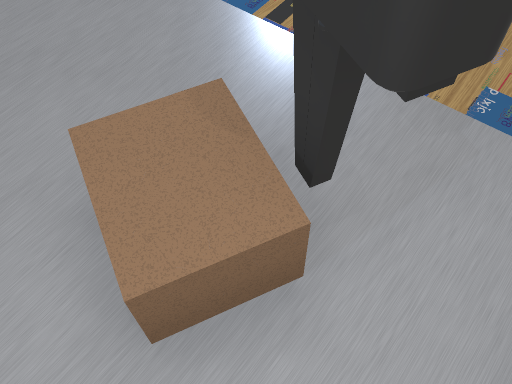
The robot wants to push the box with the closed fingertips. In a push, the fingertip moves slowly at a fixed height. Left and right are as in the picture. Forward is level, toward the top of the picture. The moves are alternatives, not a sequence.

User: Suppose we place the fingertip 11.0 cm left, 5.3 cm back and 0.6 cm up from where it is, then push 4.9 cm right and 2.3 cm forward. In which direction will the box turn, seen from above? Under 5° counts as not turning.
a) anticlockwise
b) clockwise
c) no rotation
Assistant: a

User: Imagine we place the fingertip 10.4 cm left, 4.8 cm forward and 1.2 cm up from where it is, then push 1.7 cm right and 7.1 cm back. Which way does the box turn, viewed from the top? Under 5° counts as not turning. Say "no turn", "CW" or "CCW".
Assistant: CCW

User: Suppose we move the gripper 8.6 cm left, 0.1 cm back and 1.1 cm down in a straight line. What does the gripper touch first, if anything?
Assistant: The box

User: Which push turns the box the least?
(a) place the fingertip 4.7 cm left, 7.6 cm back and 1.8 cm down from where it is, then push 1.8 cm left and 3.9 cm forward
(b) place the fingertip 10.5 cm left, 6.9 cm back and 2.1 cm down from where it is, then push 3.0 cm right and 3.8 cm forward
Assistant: (b)

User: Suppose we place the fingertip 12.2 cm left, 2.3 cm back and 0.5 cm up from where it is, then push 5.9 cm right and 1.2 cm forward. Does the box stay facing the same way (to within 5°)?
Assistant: Yes.

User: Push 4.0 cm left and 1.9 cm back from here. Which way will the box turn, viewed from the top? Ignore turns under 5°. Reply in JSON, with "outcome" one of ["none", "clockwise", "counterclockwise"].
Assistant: {"outcome": "clockwise"}

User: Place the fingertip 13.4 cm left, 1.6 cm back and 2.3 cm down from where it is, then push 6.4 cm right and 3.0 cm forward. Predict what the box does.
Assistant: It slides, and turns clockwise by about 25° (seen from above).

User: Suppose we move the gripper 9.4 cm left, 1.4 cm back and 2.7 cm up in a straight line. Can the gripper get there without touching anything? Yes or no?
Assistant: No
